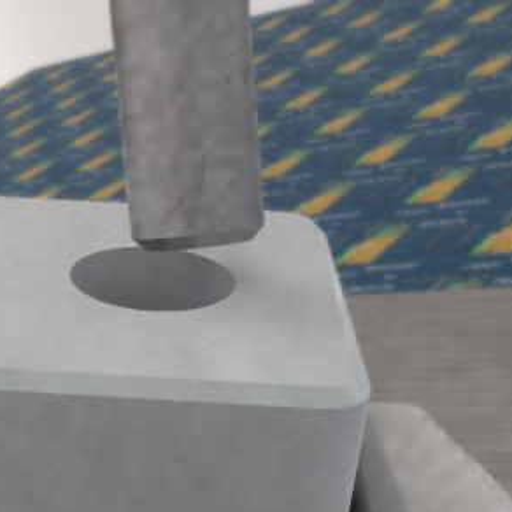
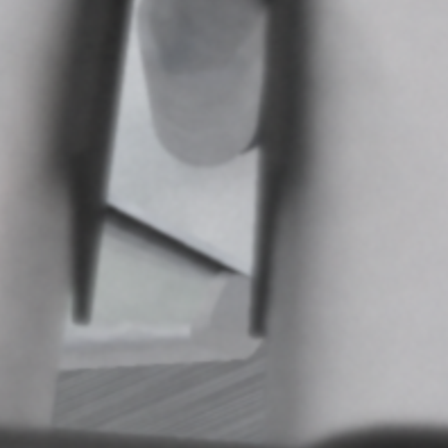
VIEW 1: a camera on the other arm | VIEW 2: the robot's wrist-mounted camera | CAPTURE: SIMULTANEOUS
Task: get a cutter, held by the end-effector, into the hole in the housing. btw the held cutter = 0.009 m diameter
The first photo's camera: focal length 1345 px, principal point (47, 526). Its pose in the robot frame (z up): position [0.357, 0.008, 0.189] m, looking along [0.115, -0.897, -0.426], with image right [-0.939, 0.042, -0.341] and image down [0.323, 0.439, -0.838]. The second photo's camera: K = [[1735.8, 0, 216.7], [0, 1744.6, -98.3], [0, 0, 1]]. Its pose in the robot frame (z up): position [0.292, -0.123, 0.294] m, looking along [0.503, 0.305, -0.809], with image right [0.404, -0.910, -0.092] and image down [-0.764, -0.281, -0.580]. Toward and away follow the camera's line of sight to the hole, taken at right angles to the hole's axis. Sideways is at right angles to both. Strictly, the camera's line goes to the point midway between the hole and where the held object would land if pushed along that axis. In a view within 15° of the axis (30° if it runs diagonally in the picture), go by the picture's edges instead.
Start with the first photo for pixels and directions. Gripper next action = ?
Tilt the cutter's tail end 10.1 degrees right and 17.5 degrees towards the camera, pivoting on its leading end. Move the cutter 2.9 mm left. Then guide it straight in.
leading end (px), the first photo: (198, 244)
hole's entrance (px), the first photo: (152, 277)
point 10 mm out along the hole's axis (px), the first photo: (163, 132)
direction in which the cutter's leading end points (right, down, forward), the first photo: [0.11, 0.96, 0.25]
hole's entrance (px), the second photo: (229, 90)
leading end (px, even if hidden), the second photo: (204, 116)
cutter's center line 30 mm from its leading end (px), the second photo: (202, 30)
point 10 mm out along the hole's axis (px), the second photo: (188, 66)
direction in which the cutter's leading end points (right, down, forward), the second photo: [0.00, 0.31, 0.95]
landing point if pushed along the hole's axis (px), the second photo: (214, 121)
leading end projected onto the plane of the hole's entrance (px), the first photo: (195, 279)
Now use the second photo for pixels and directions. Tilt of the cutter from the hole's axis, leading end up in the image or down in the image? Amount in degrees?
down, 10.4 degrees
